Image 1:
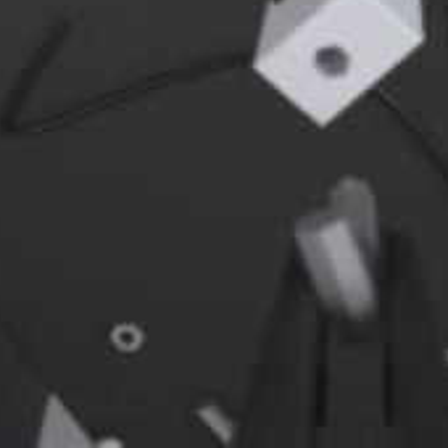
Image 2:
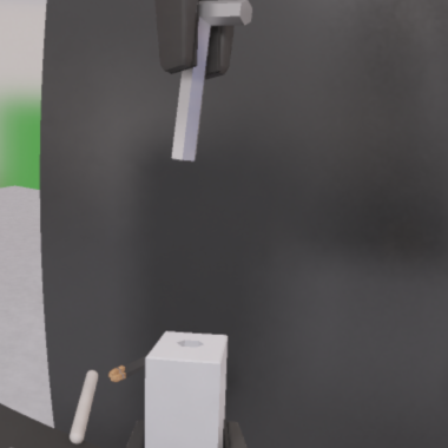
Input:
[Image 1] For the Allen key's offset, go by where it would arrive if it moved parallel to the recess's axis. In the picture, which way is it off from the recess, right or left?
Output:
right
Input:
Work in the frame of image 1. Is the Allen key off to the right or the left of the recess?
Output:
It's off to the right.
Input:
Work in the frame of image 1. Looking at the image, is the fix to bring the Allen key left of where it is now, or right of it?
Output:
The fix is to bring it left.
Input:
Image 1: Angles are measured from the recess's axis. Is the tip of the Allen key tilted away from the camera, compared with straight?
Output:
Yes
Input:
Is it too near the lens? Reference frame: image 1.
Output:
Yes
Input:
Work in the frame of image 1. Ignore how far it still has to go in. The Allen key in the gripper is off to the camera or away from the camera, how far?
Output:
To the camera, 0.8 mm.
